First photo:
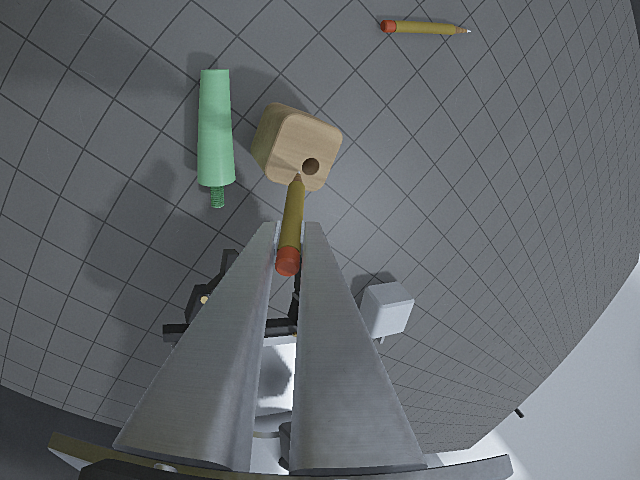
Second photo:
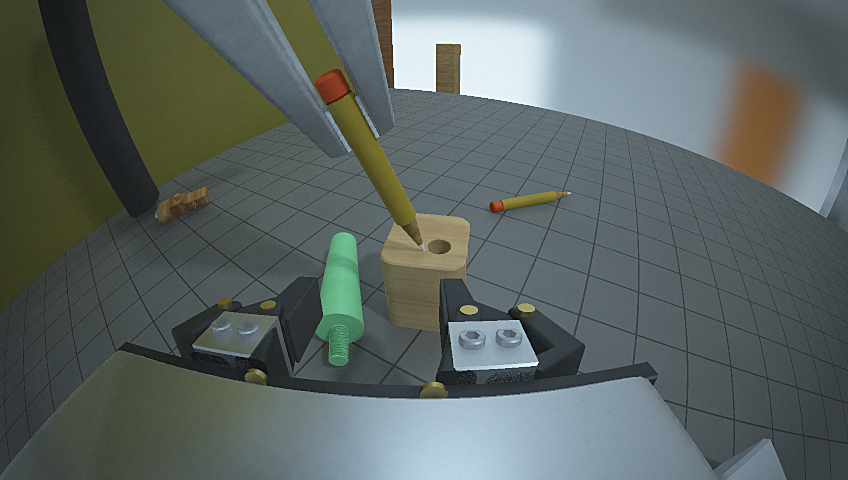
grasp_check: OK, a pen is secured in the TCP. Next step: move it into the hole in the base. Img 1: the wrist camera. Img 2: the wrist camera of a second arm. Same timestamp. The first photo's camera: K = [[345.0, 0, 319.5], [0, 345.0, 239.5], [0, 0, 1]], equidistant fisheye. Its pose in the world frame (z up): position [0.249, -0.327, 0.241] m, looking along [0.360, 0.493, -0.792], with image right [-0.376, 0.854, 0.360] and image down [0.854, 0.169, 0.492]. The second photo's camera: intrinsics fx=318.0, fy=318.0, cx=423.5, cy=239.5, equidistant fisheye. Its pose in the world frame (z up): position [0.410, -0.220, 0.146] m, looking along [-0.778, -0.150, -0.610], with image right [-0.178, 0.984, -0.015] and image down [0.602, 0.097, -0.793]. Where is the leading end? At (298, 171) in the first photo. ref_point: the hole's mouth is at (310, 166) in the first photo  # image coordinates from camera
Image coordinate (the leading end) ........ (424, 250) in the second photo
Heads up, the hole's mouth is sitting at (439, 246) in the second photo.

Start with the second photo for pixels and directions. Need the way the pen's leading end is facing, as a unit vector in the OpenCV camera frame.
[0.35, 0.64, 0.68]

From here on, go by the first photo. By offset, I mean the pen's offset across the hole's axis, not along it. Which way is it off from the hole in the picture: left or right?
Left

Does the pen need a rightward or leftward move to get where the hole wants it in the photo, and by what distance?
Rightward, 8.0 mm

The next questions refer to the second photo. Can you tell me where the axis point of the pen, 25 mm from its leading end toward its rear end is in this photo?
(403, 214)

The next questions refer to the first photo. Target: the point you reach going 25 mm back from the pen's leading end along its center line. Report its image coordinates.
(296, 190)

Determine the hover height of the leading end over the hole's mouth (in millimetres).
0.3

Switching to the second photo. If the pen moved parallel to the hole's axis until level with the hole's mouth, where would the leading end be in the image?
(424, 251)

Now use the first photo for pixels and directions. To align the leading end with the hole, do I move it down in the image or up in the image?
up

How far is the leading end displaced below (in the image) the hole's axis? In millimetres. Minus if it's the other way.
+1.9

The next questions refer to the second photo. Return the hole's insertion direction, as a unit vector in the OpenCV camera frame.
[0.02, 0.79, 0.61]

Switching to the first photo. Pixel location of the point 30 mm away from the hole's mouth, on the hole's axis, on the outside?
(329, 183)

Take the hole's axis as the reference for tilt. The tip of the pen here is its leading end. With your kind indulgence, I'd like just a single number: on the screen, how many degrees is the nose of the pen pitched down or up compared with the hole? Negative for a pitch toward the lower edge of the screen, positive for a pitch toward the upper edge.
+4°

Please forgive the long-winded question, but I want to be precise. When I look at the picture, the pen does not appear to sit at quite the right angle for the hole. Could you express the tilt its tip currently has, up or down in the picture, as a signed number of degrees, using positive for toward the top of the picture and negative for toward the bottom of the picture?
+4°

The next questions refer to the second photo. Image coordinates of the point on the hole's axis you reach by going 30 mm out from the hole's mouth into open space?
(439, 192)

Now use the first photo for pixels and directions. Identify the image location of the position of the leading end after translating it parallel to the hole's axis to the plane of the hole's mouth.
(298, 171)

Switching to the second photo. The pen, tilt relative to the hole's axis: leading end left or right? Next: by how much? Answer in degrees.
19° right

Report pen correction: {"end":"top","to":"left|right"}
{"end":"top","to":"right"}
